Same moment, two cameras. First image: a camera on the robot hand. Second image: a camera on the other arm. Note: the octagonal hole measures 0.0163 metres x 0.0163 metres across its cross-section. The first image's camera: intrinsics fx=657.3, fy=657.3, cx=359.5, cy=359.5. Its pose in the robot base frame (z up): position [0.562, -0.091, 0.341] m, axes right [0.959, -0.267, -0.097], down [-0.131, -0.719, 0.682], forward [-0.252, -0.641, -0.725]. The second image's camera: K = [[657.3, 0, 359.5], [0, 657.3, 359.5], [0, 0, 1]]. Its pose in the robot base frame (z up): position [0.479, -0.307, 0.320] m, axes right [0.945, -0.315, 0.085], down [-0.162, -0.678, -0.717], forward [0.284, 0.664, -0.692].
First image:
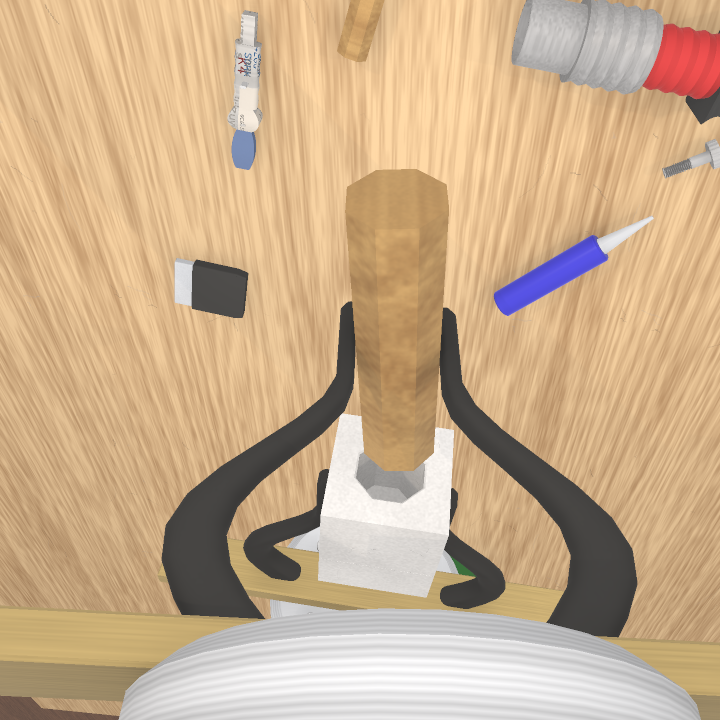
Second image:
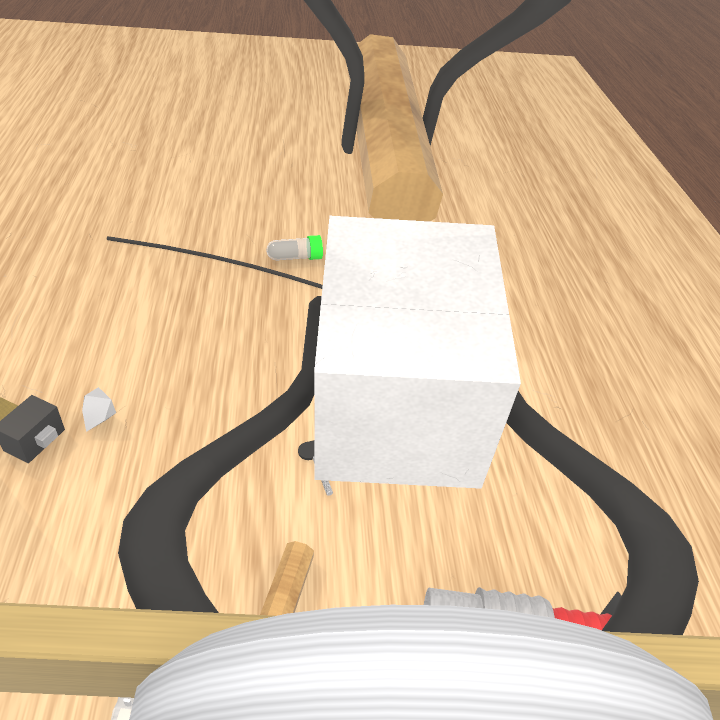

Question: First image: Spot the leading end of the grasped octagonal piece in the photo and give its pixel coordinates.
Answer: (398,441)
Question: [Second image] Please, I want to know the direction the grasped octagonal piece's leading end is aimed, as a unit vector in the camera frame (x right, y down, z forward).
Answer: [0.08, 0.76, -0.64]
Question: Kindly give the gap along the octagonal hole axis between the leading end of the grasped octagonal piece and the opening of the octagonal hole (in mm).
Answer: 19.2 mm
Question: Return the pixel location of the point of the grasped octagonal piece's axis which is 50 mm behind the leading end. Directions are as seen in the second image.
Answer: (381,85)
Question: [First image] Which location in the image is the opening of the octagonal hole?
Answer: (391,470)
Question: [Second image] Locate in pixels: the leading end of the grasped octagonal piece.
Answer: (405,203)
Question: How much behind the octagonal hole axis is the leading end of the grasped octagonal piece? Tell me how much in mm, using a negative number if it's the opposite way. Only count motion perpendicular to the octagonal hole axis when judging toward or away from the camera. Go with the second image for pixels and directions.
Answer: -4.6
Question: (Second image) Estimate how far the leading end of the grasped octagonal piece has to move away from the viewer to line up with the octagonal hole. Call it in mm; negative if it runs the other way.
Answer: +4.6
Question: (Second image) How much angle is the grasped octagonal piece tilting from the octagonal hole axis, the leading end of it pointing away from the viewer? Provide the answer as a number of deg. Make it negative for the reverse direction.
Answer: +1
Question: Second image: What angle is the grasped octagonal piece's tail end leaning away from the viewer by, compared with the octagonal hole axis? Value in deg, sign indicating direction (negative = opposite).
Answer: -1
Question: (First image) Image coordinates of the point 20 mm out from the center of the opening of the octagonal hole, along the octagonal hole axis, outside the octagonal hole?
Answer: (400,421)
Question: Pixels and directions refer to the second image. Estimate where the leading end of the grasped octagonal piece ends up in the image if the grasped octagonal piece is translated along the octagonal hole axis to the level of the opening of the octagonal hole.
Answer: (407,263)
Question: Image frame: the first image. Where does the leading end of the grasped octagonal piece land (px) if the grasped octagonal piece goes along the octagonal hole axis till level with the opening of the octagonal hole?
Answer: (389,487)
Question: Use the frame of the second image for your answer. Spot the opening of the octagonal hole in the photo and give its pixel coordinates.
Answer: (403,282)
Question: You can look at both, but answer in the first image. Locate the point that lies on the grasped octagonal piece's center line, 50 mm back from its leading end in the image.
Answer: (397,261)
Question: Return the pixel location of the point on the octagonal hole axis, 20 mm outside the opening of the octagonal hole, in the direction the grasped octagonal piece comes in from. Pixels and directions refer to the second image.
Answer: (402,219)
